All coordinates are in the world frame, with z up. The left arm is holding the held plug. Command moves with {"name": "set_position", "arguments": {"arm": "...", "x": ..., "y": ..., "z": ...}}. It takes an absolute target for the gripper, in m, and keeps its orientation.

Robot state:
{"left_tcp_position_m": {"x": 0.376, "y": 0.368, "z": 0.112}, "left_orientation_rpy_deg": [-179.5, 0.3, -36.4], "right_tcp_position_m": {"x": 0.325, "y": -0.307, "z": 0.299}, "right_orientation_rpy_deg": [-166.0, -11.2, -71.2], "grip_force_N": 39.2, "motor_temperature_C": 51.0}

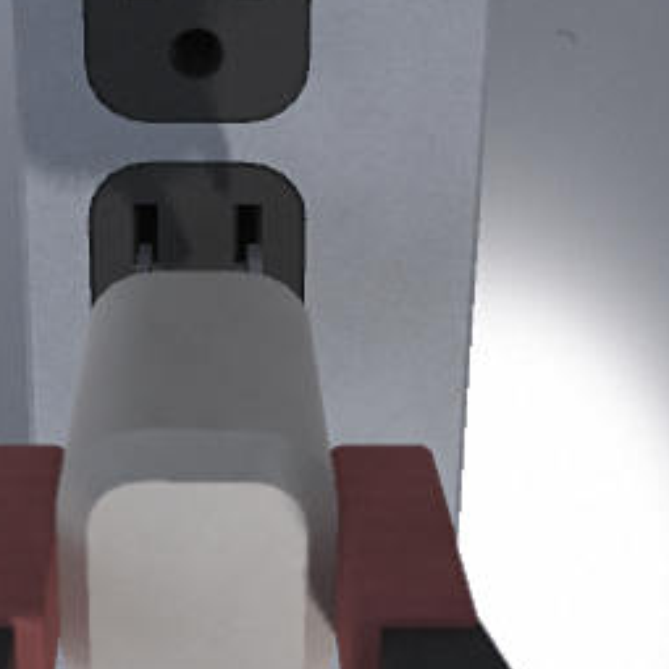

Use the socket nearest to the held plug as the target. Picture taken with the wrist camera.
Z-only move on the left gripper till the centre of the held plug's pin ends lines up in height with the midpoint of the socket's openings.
{"name": "set_position", "arguments": {"arm": "left", "x": 0.376, "y": 0.368, "z": 0.103}}
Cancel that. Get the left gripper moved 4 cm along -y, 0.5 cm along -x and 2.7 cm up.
{"name": "set_position", "arguments": {"arm": "left", "x": 0.371, "y": 0.328, "z": 0.139}}
